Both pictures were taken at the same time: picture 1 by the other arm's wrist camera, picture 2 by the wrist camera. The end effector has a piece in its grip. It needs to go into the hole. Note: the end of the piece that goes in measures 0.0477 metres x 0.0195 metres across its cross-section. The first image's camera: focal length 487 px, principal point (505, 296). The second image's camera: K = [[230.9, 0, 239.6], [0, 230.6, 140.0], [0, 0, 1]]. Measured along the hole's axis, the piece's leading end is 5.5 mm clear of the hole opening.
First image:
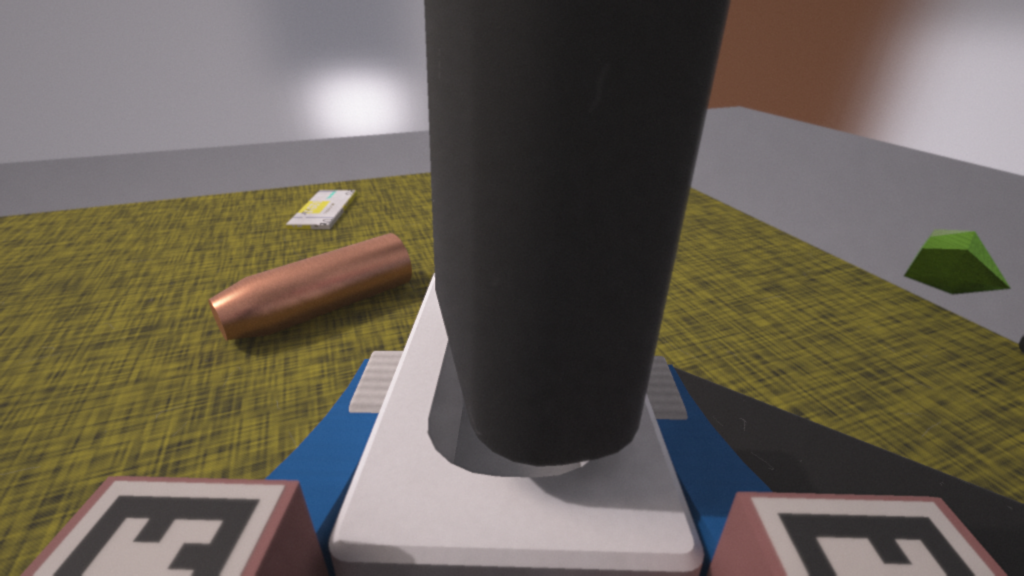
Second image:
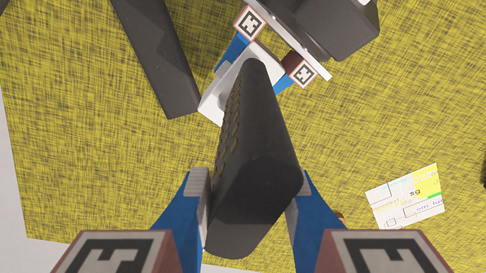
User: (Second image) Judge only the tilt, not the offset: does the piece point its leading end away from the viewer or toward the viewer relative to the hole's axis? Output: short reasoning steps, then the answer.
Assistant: If it were straight, the piece would be seen about 20° from end-on
It's seen about 18° from end-on
Its rear end leans 20 - 18 = 2° toward the viewer, so its leading end points away from the viewer
=> away
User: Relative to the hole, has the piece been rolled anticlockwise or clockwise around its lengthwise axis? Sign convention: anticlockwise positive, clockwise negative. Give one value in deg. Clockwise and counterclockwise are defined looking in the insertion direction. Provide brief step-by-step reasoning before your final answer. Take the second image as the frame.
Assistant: Across its leading end, its midline runs from (234, 82) to (255, 92)
Matched to the hole, that would run from (236, 80) to (254, 94)
So it's rolled about 16° anticlockwise
=> 16
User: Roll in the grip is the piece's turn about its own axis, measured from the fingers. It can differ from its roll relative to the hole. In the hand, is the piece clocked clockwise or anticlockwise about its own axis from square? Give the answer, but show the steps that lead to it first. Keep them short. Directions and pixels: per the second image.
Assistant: Across its leading end, its midline runs from (234, 82) to (255, 92)
Square in the fingers, that would run from (233, 87) to (256, 87)
So it's rolled about 25° clockwise
=> clockwise
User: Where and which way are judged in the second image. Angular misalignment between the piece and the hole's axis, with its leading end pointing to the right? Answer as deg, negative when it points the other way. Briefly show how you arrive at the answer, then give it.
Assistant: Leading end at (245, 87)
50 mm back along its center line: (245, 112)
If it were straight, that would be at (246, 115)
The difference has a component of 0.9 px to the left
At about 1.61 px/mm, that's 0.9 / 1.61 = 0.6 mm
Its rear end leans asin(0.6 / 50) = 1° that way, so its leading end points to the right
=> 1
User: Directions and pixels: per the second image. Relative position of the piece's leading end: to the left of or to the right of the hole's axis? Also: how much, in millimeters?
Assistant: 3.6 mm right
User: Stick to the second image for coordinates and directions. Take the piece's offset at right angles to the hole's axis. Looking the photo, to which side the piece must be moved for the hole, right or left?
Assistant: Left
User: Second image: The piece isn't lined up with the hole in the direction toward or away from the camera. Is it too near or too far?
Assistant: Too near
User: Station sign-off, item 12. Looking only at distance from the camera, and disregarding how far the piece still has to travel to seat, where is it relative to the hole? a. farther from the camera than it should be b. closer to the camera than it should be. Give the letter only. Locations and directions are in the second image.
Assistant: b
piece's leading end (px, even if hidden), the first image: (517, 338)
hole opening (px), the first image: (517, 350)
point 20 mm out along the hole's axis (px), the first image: (519, 229)
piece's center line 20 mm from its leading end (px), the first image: (524, 202)
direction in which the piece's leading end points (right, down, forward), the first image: [-0.03, 0.88, 0.47]
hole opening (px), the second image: (241, 89)
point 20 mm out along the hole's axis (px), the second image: (241, 99)
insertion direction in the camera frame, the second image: [0.00, -0.54, 0.84]
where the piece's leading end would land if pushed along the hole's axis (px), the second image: (245, 85)
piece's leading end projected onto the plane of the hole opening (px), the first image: (516, 370)
